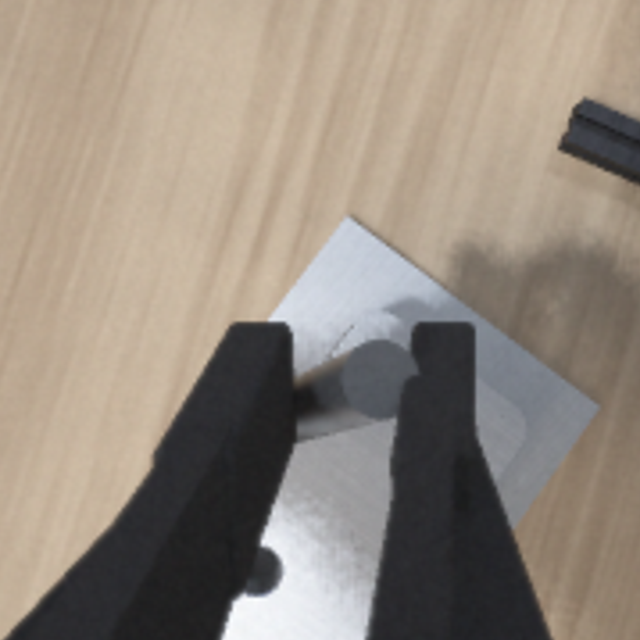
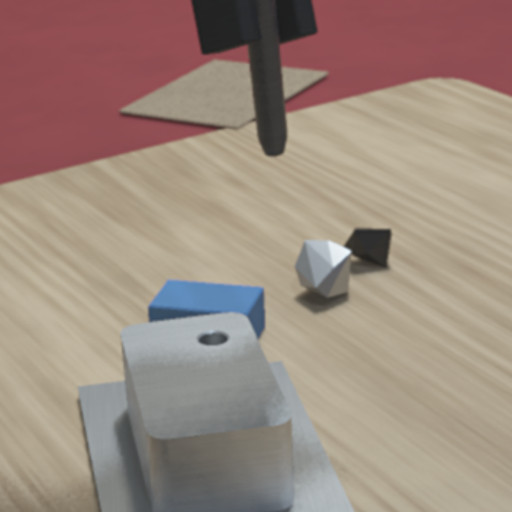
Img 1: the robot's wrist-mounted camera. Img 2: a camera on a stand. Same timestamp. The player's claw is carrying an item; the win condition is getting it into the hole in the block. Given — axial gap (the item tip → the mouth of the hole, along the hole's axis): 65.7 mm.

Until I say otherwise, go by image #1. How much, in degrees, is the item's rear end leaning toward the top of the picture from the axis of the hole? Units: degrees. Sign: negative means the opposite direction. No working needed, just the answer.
5
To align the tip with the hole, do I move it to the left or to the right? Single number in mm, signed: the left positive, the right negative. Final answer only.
1.8
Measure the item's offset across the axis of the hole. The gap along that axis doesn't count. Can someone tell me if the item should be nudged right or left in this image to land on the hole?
It should be nudged left.
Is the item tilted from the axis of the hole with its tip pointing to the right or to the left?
Left
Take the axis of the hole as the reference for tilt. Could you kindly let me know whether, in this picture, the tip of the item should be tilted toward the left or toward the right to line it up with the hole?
The tip should be tilted toward the right.
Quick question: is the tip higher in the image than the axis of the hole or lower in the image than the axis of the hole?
Higher
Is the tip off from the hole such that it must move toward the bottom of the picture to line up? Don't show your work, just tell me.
Yes
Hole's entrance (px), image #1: (256, 570)
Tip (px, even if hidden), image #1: (274, 419)
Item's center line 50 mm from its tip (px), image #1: (368, 384)
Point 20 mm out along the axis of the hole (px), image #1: (257, 585)
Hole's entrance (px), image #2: (213, 338)
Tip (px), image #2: (274, 151)
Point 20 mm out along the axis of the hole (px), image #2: (209, 277)
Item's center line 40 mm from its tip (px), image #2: (260, 12)
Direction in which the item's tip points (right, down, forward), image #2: [0.19, 0.80, 0.57]
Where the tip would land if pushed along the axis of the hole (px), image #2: (282, 369)
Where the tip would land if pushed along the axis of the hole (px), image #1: (267, 415)
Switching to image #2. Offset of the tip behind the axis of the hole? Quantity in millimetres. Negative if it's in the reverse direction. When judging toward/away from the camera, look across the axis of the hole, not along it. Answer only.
-21.0
